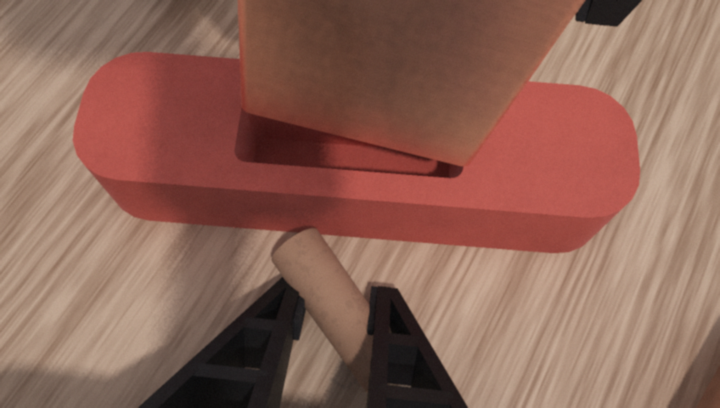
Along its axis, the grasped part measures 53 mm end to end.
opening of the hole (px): (351, 133)
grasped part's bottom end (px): (363, 106)
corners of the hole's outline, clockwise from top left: (244, 89), (464, 106), (463, 179), (232, 161)
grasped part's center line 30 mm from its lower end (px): (391, 12)
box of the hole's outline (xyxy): [232, 89, 464, 179]
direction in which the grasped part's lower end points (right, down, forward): [-0.15, 0.38, 0.91]
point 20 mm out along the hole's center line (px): (351, 83)
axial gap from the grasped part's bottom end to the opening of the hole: 10.6 mm
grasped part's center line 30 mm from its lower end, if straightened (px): (368, 11)
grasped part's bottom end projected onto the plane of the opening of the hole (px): (362, 131)
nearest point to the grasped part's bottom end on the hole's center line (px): (351, 108)
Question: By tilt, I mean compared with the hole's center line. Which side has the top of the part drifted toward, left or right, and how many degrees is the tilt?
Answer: Right, 7.5°
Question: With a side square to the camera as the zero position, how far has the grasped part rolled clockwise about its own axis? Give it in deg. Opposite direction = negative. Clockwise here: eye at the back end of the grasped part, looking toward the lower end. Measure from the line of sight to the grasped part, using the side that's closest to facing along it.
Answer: -3.3
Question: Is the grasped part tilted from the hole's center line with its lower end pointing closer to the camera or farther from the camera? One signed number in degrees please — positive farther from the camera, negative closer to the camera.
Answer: 0.0
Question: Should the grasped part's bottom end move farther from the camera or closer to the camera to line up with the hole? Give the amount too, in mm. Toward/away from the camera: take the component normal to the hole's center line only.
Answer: closer, 0.7 mm
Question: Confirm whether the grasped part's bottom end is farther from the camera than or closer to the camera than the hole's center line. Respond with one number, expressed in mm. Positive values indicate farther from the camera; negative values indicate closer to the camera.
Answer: 0.7
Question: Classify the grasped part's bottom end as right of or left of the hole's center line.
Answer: right
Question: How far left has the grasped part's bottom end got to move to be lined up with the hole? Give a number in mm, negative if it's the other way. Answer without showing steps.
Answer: 2.6
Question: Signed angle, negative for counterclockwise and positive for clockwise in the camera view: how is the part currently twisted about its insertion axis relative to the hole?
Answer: 6.7°
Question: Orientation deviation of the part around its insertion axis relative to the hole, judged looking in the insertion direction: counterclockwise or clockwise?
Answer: clockwise
